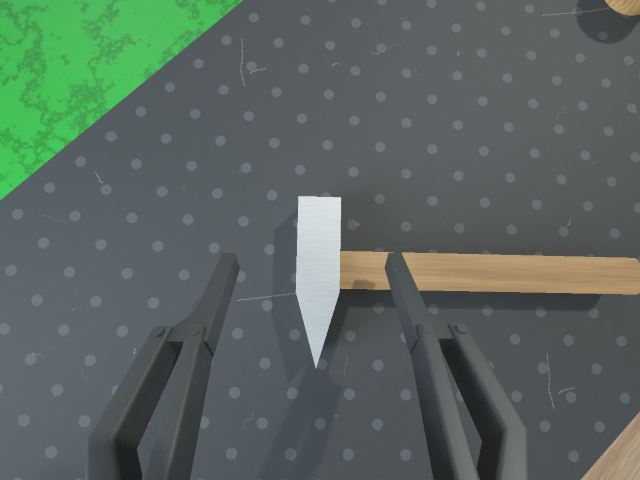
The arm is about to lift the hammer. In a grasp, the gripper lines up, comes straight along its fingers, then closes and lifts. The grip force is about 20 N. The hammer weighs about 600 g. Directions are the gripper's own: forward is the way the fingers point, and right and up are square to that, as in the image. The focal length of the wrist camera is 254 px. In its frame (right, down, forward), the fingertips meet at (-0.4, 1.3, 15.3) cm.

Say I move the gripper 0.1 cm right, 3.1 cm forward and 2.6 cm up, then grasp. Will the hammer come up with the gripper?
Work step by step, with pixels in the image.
Open fingertips: (242, 195) and (384, 196)
Their height above the table: 3.7 cm
Way in: clear.
Between the pads: nothing. They close 0.5 cm to the side of it.
Answer: No.

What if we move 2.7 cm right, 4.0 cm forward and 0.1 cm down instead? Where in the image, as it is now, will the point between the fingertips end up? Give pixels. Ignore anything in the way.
(350, 222)
